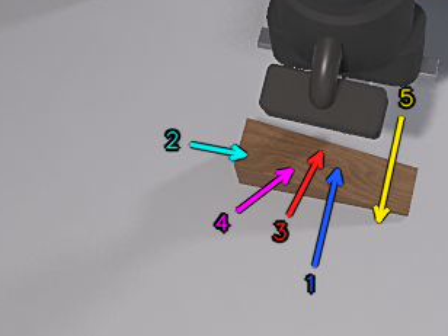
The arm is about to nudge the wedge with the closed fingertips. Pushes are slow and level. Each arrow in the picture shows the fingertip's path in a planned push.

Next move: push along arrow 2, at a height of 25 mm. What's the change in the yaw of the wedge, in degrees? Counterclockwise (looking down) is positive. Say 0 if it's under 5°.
0
